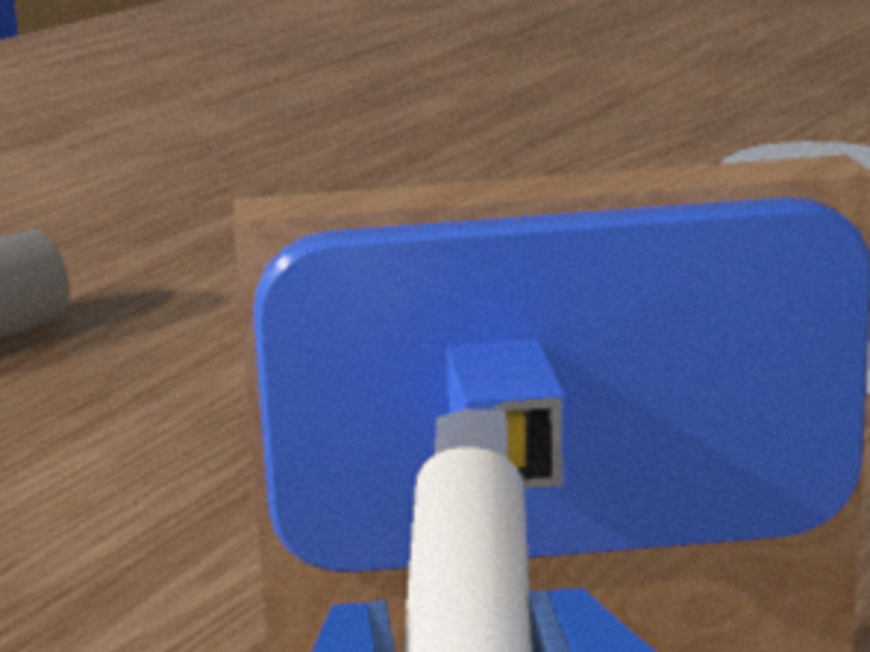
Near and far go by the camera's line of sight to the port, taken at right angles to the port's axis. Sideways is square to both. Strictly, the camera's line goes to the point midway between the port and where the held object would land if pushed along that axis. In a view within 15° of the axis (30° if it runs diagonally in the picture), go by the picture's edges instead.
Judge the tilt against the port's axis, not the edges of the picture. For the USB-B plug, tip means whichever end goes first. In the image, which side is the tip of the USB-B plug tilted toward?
Right
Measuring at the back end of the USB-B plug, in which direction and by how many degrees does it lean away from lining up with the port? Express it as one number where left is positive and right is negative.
+11°
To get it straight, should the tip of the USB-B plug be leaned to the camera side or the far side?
Lean it 2° to the far side.
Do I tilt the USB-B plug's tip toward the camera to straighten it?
No.
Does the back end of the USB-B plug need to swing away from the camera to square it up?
No
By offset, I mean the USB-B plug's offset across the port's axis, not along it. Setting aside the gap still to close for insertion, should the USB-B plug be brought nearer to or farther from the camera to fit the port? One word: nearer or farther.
farther
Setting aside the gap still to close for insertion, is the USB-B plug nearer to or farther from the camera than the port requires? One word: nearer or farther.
nearer
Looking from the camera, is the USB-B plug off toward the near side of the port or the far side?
Near side
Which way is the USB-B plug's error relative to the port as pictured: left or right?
Left
